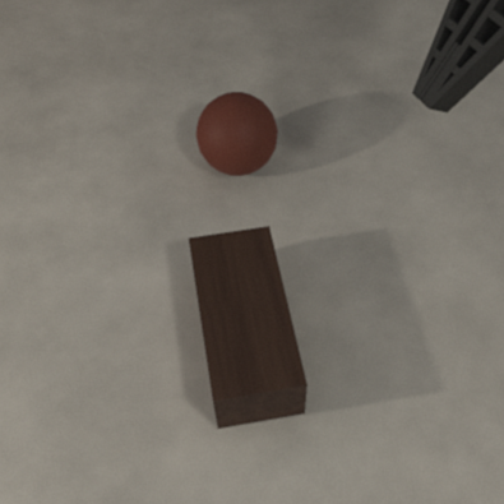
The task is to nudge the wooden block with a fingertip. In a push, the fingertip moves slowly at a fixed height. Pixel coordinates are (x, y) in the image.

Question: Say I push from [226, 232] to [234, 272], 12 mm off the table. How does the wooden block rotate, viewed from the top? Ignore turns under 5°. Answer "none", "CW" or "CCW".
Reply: none
